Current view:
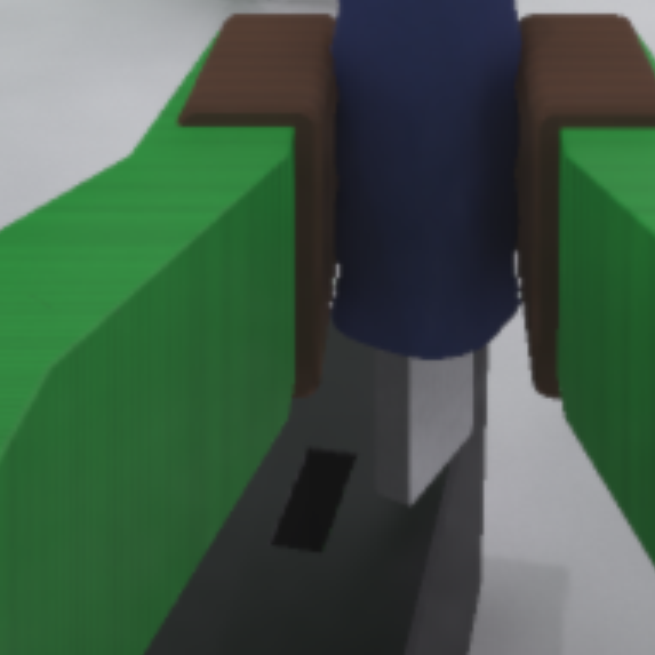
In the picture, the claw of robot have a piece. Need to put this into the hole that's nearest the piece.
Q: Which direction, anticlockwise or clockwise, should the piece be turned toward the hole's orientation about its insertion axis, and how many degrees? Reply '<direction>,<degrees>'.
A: anticlockwise,19
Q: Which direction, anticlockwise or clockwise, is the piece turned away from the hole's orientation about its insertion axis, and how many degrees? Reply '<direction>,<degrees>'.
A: clockwise,19
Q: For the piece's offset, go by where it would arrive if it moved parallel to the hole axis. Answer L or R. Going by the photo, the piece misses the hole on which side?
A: R
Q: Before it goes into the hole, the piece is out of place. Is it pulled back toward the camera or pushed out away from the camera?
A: Pushed out
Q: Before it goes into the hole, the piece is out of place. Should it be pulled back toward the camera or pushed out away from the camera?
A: Pulled back
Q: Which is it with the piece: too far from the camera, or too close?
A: Too far from the camera, 1 mm.
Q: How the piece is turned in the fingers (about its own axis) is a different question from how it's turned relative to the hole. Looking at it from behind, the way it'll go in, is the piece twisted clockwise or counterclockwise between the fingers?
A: clockwise
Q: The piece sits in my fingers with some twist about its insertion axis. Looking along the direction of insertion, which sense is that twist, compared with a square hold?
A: Clockwise
